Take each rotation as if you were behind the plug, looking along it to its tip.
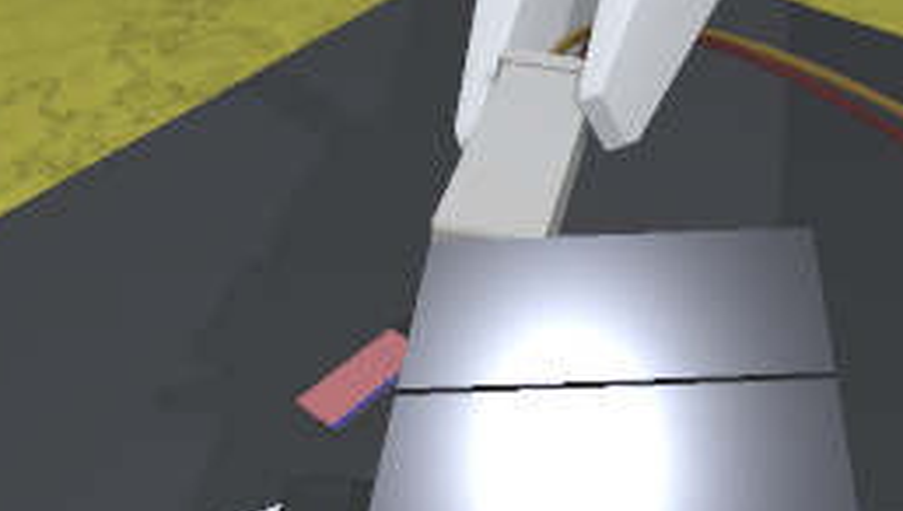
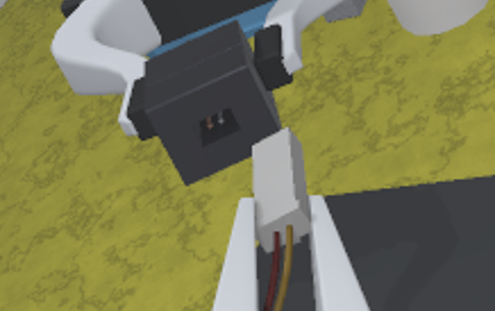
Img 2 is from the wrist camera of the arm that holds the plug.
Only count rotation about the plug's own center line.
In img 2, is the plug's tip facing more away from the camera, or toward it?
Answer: Away

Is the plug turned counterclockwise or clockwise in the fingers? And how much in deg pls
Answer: 31.2 deg counterclockwise
